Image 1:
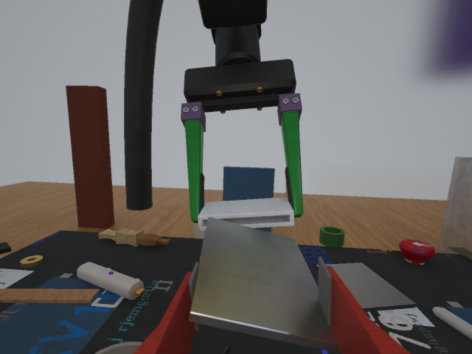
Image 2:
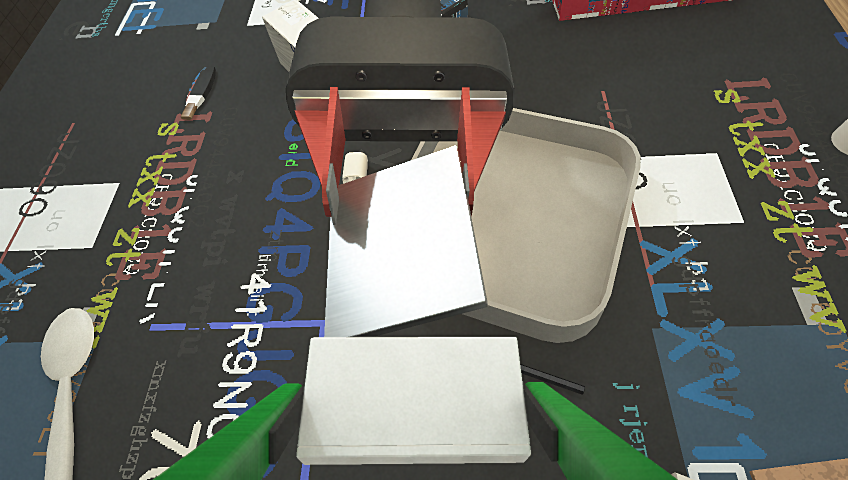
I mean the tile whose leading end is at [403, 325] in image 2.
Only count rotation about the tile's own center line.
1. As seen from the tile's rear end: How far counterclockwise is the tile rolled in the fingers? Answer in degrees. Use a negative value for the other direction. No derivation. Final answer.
-21
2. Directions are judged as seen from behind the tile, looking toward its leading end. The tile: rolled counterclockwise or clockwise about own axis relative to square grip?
clockwise
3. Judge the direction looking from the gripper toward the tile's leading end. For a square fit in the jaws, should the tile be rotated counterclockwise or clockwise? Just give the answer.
counterclockwise
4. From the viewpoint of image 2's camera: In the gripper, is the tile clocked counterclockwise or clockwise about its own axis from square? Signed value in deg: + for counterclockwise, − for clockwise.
21
